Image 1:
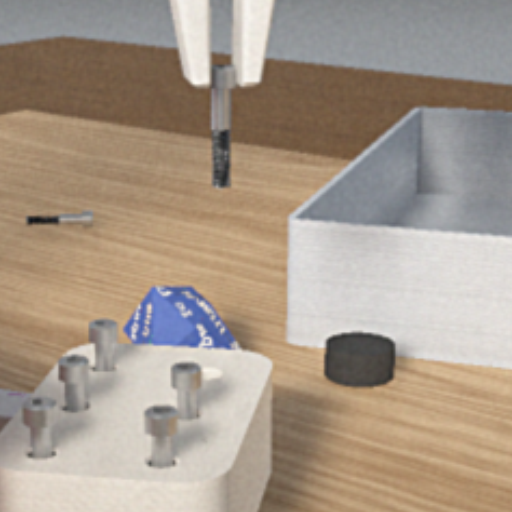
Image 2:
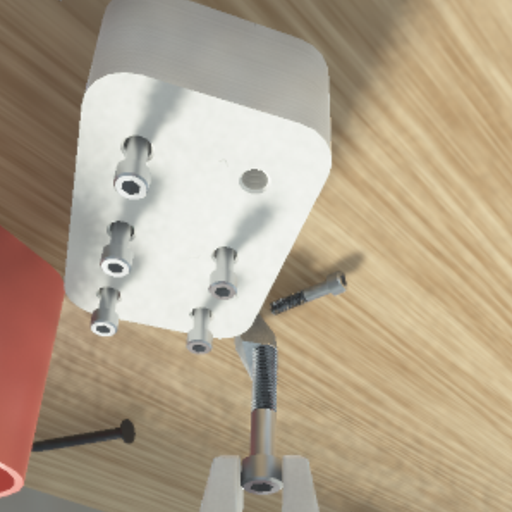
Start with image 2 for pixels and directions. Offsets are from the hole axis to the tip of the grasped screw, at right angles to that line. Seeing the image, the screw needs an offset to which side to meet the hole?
The left
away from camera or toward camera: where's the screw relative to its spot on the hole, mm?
toward camera, 1.5 mm
